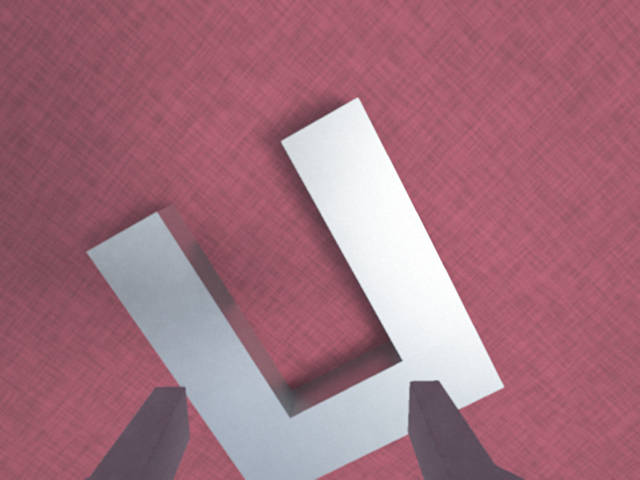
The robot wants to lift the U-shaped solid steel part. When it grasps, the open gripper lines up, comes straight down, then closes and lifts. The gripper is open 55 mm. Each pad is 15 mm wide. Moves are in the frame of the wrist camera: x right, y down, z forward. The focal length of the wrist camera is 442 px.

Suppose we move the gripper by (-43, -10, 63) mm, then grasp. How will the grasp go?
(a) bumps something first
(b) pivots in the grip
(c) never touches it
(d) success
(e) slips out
e
